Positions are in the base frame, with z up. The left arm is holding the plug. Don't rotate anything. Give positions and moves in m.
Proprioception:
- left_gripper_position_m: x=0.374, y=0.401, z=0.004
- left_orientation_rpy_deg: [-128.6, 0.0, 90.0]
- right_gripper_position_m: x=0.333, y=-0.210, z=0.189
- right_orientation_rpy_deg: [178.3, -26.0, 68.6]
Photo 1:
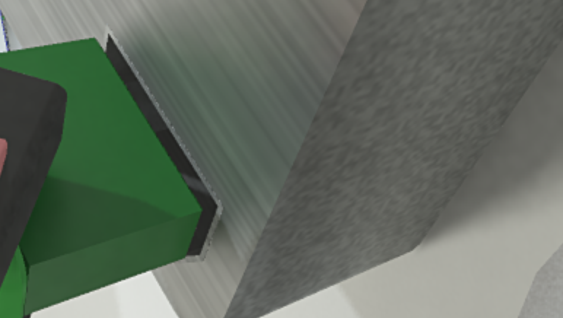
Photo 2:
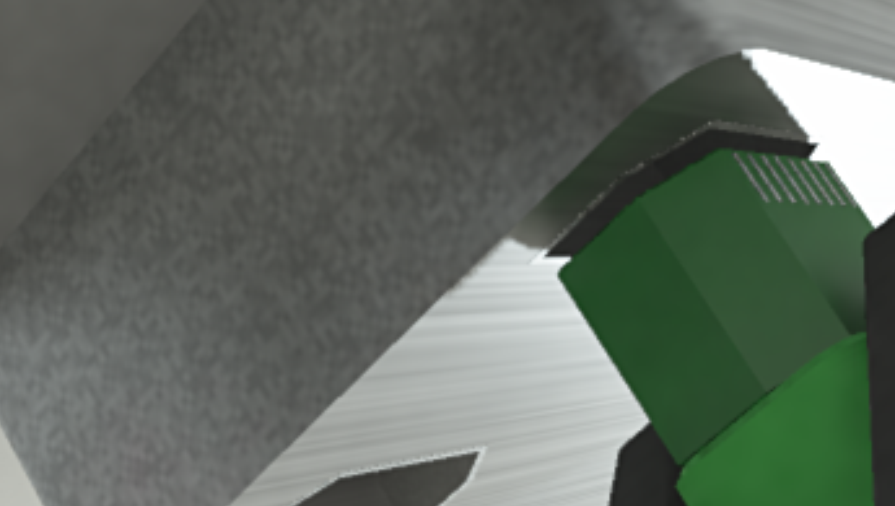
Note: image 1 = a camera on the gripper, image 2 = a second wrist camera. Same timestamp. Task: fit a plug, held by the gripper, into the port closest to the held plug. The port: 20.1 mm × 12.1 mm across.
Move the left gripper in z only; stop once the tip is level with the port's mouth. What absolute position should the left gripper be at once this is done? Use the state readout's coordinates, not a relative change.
x=0.374, y=0.401, z=0.003
